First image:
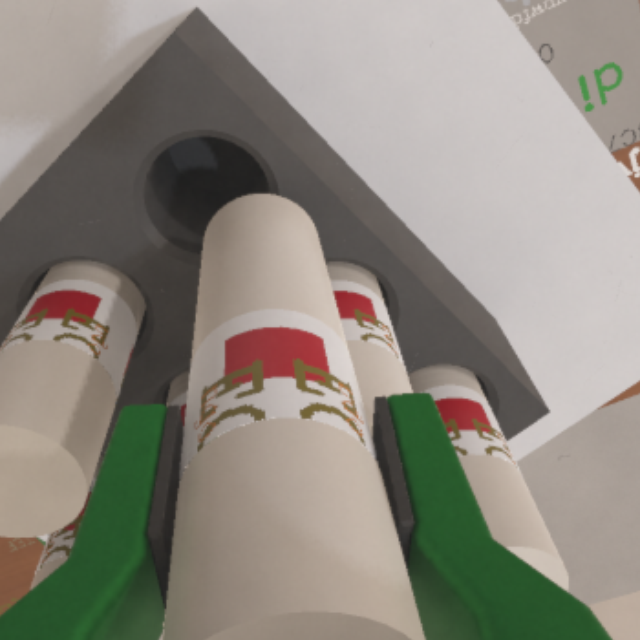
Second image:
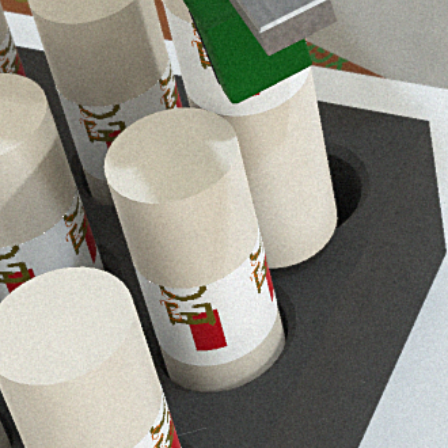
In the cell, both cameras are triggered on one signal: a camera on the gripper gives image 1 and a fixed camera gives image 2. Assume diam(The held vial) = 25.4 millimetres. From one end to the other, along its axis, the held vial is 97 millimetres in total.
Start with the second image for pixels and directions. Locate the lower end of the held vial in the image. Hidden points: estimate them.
[280, 225]
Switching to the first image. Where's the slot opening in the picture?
[206, 201]
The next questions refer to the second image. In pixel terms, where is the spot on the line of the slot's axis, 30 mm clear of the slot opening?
[280, 95]
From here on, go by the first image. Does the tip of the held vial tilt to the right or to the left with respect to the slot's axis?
left
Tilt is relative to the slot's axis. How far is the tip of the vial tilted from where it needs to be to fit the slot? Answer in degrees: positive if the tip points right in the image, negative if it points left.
-2°
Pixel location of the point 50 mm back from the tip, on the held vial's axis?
[272, 384]
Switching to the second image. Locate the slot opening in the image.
[300, 189]
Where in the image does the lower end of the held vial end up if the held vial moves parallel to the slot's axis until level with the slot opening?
[283, 238]
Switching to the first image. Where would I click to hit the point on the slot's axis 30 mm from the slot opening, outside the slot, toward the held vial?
[193, 262]
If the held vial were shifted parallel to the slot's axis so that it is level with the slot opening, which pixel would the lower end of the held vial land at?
[261, 238]
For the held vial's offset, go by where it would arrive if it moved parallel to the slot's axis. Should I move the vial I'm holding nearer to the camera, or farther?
I should move it nearer.
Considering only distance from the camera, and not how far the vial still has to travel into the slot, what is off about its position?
It is too far from the camera
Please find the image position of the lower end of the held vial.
[261, 245]
